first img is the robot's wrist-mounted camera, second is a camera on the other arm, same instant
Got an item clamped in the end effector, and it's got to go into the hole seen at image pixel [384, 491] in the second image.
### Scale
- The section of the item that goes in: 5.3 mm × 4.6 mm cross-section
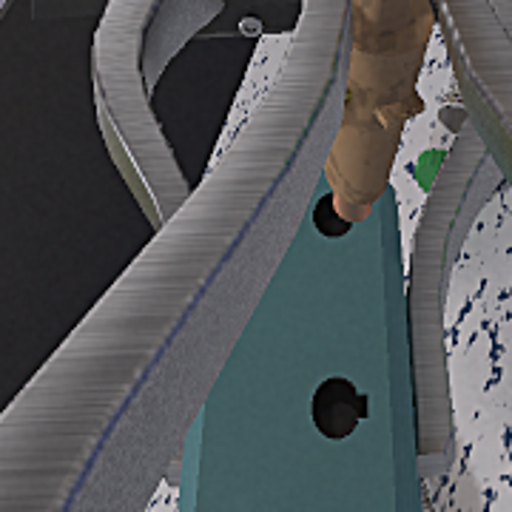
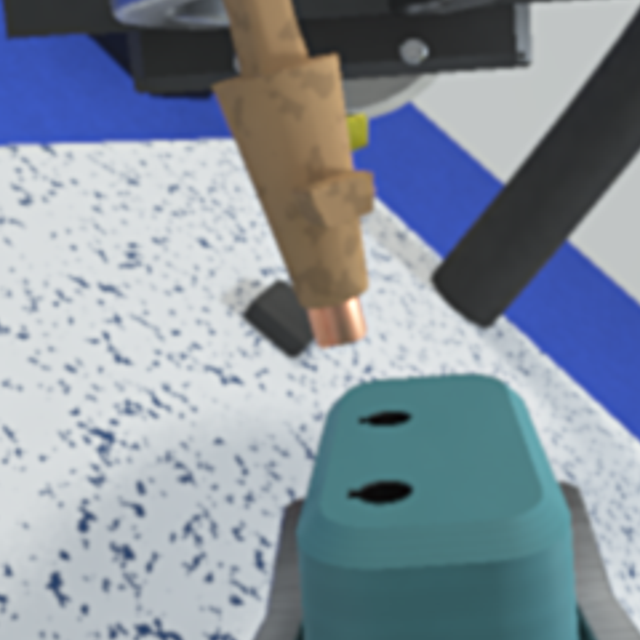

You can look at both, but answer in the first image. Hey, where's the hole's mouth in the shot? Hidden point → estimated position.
[334, 214]

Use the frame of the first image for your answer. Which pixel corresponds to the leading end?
[352, 204]

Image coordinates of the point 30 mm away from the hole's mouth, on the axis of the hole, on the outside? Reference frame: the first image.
[313, 50]

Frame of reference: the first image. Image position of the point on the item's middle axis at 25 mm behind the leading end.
[373, 32]

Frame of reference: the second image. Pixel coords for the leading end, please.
[346, 337]

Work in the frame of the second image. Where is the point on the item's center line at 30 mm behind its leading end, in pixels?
[270, 53]

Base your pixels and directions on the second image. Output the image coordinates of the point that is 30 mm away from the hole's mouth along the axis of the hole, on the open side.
[362, 178]

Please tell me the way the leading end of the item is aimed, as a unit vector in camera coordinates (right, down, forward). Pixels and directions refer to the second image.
[0.24, 0.96, 0.14]

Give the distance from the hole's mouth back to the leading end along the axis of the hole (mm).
13.2 mm

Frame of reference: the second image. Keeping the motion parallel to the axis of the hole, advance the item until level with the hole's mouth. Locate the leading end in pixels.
[355, 464]

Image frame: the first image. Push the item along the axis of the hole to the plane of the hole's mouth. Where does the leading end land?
[360, 274]

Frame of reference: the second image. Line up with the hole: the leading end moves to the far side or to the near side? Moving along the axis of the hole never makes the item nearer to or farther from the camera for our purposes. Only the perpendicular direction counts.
near side

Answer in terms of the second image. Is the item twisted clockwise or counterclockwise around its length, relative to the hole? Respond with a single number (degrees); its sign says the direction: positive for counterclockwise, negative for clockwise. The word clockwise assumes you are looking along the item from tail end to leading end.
31

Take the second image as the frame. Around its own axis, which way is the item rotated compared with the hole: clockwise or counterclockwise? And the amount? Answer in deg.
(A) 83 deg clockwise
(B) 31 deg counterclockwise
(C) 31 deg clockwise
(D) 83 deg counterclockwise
B

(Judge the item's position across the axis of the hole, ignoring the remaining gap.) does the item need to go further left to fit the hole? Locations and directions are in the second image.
no

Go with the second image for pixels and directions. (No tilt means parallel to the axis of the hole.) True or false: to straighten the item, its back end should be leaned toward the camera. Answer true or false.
false

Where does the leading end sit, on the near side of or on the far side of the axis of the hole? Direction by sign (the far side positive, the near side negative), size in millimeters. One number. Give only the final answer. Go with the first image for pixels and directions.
-7.4

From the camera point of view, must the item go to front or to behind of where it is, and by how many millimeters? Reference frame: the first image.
To behind, 7.4 mm

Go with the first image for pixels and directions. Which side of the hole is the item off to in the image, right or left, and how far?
Right, 2.4 mm
